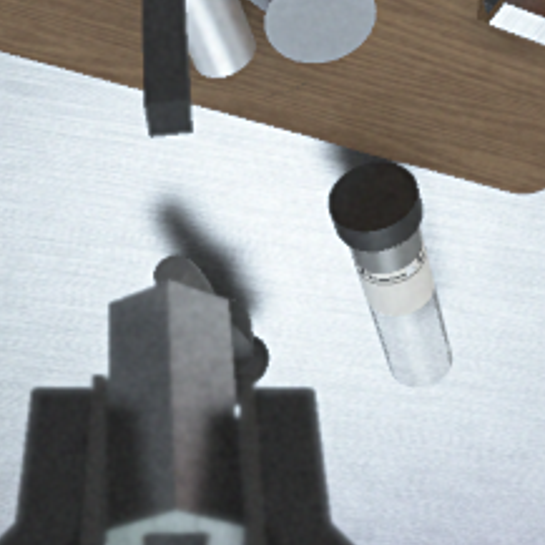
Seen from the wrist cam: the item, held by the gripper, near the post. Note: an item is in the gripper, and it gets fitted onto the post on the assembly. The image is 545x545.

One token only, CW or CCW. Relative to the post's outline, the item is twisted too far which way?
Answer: CW

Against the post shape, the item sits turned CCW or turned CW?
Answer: CW

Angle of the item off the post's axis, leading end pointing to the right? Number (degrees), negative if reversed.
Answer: 0

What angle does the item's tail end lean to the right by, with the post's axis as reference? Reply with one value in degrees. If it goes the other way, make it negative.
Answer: 0

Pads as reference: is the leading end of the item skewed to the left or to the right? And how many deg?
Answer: 2° left

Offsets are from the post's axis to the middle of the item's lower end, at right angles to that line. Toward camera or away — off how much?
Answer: 5.5 mm toward the camera.

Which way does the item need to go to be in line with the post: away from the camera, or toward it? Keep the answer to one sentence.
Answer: It needs to go away from the camera.
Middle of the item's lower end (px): (168, 320)
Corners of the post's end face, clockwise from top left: (143, 104), (189, 99), (193, 133), (149, 137)
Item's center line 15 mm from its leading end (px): (171, 433)
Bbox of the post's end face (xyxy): [143, 99, 193, 137]
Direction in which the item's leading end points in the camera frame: [-0.03, -0.79, 0.61]
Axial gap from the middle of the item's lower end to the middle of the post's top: 39.3 mm
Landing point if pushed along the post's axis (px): (160, 89)
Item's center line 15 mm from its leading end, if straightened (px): (171, 433)
